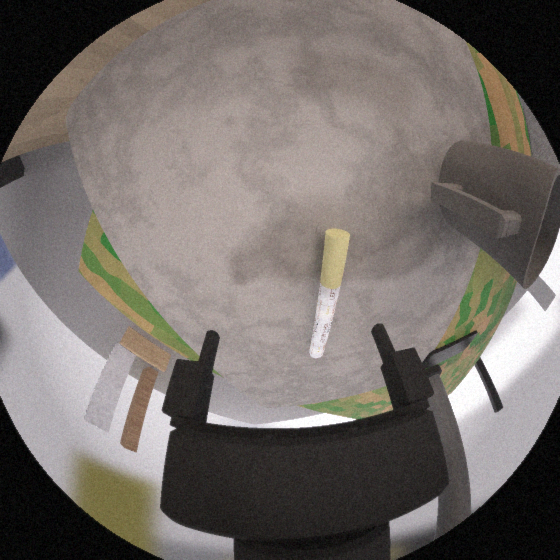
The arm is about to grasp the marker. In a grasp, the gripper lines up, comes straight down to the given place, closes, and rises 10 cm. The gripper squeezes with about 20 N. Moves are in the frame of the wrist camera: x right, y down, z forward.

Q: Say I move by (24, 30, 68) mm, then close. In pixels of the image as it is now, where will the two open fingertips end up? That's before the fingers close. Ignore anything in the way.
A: (264, 344) and (360, 338)

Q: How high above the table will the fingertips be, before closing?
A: 7 mm

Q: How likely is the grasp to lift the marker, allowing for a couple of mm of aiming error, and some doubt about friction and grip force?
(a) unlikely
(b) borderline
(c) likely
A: c
